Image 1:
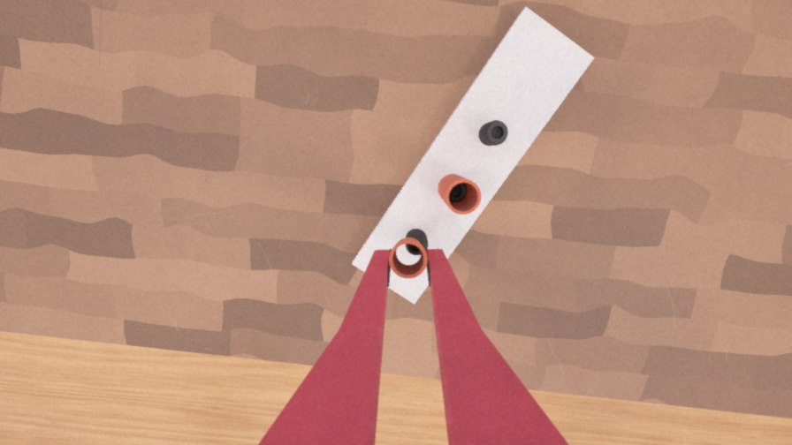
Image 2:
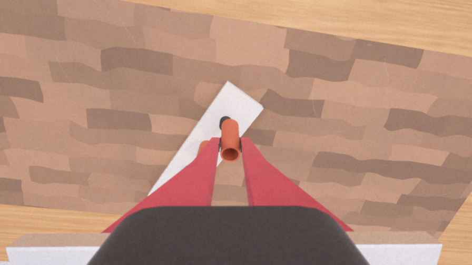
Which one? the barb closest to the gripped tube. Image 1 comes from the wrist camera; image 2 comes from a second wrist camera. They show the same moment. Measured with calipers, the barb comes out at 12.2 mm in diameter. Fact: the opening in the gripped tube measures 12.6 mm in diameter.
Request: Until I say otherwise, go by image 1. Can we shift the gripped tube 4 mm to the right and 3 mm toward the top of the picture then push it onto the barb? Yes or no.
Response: No. Swing the gripped tube's back end 12 degrees toward the bottom of the picture, pivoting on its leading end. Then make that move, and slide it straight on.
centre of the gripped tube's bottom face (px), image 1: [408, 252]
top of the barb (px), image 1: [416, 246]
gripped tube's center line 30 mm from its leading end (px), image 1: [408, 257]
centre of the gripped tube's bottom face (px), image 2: [230, 125]
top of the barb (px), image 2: [225, 127]
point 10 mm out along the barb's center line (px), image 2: [225, 131]
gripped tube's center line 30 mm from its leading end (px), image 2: [230, 146]
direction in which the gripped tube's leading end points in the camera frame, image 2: [-0.03, -0.57, 0.82]
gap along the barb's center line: 2 mm
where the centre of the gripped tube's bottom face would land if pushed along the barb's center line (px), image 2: [230, 125]
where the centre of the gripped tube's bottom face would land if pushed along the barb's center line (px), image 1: [408, 251]

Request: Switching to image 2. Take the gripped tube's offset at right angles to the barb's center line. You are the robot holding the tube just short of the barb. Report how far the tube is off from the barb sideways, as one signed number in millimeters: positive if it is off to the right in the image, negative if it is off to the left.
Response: +4 mm

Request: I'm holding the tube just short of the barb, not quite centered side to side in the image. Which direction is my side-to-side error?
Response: Rightward.
